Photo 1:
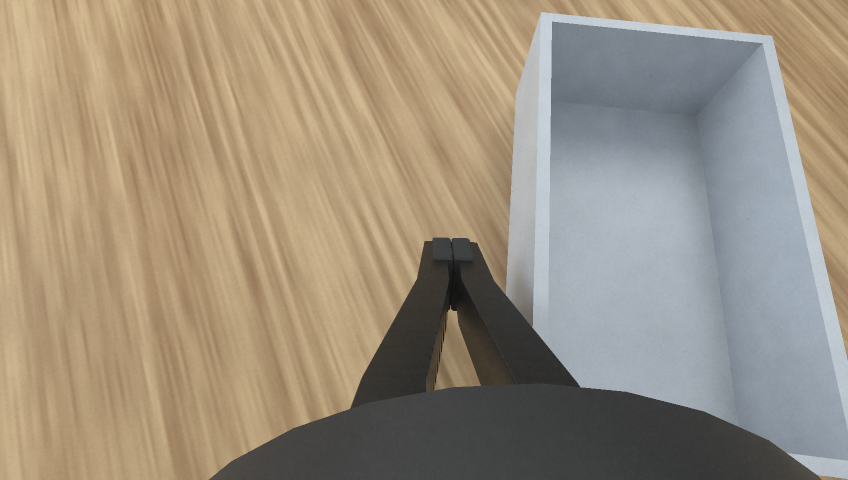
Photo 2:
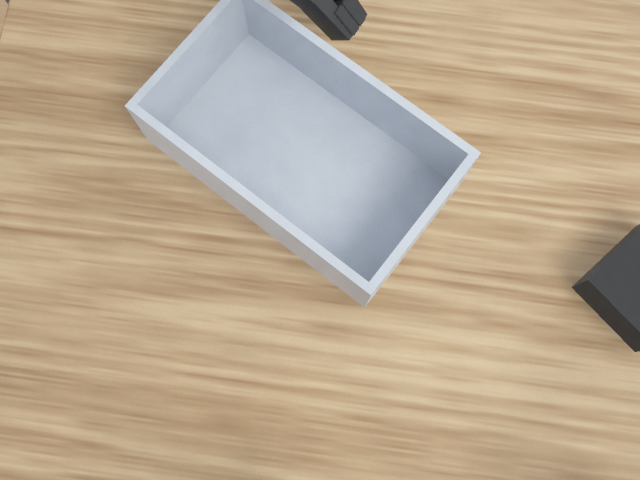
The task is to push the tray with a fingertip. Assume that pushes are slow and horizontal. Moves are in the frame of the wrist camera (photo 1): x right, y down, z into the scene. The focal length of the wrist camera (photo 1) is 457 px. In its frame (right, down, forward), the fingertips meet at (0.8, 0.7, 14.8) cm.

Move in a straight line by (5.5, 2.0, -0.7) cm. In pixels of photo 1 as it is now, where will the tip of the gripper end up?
(627, 326)

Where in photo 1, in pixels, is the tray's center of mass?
(633, 235)

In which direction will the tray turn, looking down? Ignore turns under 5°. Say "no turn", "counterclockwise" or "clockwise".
counterclockwise

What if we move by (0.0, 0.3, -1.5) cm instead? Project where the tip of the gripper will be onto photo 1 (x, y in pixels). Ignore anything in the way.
(452, 274)
